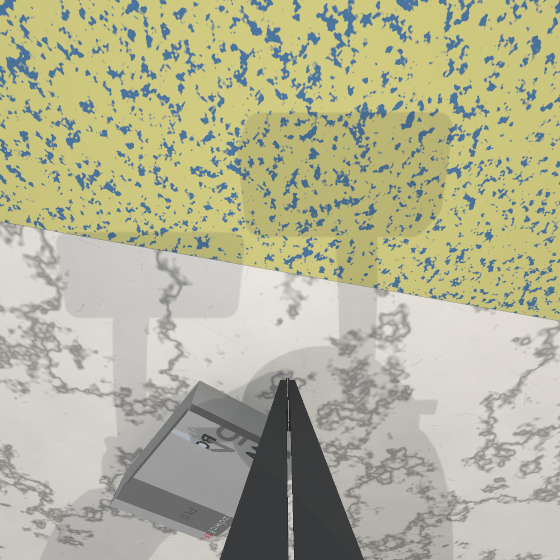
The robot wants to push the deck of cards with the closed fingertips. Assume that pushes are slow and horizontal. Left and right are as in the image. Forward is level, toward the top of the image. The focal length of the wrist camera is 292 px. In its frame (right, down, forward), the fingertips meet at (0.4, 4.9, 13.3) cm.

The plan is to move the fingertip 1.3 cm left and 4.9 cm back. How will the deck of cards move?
It slides, and turns clockwise by about 15° (seen from above).

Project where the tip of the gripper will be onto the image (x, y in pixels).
(262, 458)

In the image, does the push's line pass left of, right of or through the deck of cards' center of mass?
Right of it

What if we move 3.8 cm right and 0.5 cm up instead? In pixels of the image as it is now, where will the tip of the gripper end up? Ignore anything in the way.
(374, 398)
